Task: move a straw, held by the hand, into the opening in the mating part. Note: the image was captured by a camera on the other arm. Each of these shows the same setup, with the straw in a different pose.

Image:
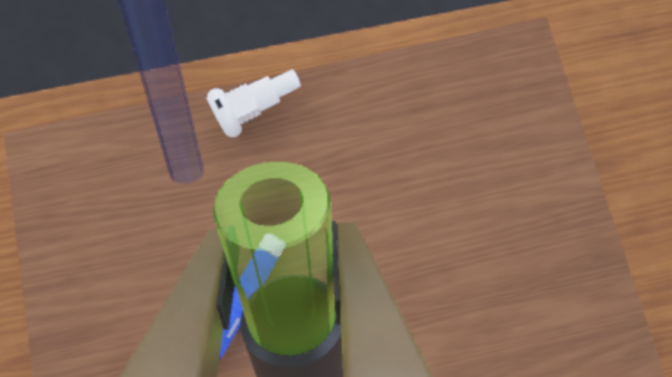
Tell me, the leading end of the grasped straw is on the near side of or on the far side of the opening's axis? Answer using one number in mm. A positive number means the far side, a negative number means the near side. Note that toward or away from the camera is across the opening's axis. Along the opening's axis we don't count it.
8.7
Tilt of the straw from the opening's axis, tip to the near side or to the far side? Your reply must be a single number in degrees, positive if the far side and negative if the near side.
-6
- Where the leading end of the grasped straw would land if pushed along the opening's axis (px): [187, 174]
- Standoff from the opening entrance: 0.4 mm

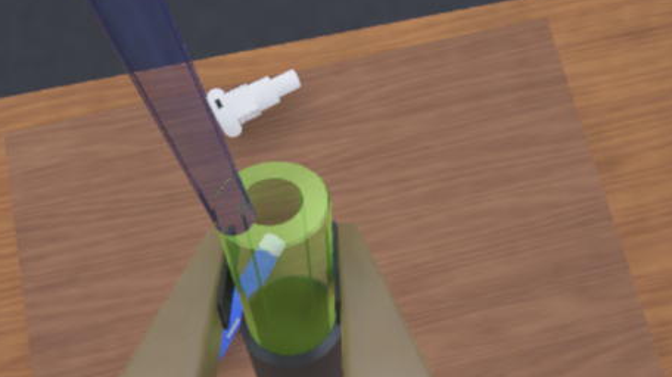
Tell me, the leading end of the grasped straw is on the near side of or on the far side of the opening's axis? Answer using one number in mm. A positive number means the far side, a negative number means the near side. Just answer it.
-7.7
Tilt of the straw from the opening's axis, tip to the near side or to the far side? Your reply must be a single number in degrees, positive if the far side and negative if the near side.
7
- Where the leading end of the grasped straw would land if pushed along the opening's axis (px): [244, 253]
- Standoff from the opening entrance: 7.0 mm

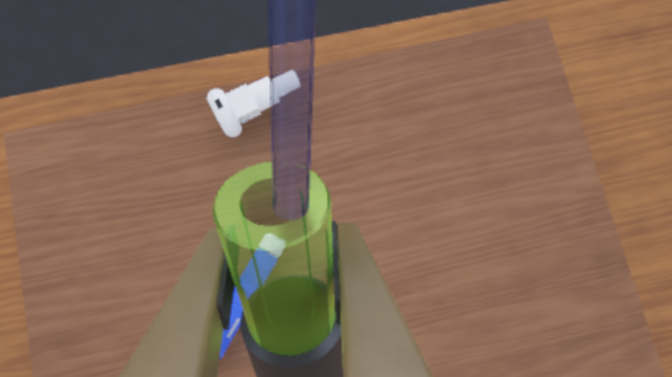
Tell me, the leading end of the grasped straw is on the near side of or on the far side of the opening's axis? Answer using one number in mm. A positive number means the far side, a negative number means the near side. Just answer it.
-2.6
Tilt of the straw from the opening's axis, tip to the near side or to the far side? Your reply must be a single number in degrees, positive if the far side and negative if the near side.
-9
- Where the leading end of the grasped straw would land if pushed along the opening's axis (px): [291, 212]
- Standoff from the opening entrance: 0.9 mm
